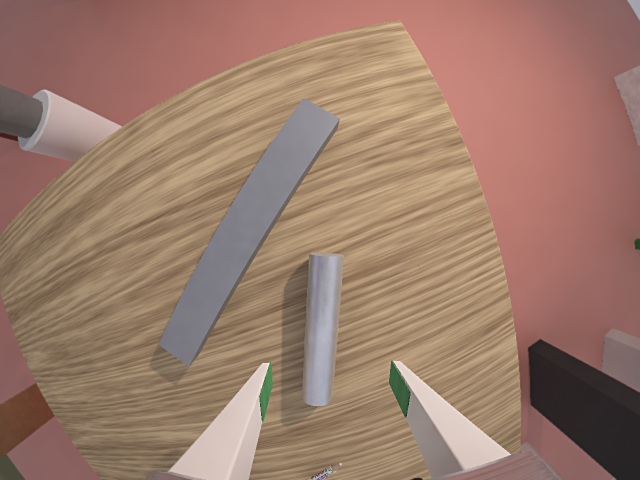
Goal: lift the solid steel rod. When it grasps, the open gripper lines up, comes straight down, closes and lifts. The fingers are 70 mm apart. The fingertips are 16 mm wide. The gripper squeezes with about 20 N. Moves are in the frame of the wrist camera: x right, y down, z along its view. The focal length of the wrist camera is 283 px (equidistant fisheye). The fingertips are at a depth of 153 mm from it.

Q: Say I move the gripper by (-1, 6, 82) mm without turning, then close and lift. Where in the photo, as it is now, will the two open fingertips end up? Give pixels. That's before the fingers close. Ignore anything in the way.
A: (286, 337) and (366, 337)

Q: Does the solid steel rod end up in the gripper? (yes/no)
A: no
